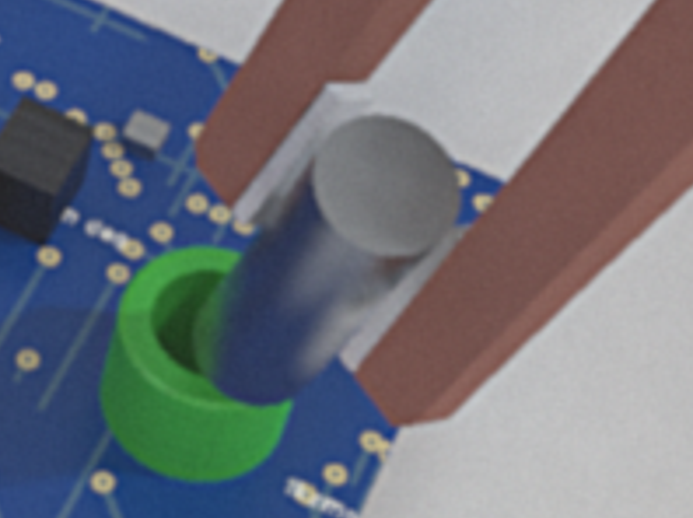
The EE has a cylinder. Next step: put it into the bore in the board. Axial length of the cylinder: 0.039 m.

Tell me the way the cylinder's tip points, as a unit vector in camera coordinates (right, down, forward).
[-0.12, 0.43, 0.89]
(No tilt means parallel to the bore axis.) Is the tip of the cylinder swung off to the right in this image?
No.
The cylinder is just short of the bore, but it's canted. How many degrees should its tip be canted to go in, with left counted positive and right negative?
-8°
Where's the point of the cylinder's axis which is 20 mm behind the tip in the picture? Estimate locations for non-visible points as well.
(318, 268)
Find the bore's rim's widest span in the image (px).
132
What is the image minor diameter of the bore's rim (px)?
107
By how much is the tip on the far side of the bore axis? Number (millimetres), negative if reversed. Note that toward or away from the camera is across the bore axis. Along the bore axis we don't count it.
-3
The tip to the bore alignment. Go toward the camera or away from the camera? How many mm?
3 mm away
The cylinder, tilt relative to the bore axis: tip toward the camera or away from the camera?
away
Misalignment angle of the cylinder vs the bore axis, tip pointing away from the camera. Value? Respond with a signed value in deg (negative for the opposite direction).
13
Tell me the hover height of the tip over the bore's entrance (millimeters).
3
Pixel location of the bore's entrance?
(215, 324)
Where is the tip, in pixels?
(256, 344)
